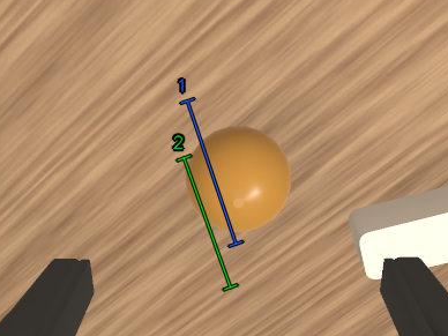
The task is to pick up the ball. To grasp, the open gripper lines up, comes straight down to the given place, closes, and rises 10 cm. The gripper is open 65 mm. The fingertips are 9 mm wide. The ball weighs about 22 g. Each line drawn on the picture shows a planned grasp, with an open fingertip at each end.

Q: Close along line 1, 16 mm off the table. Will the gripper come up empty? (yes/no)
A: no
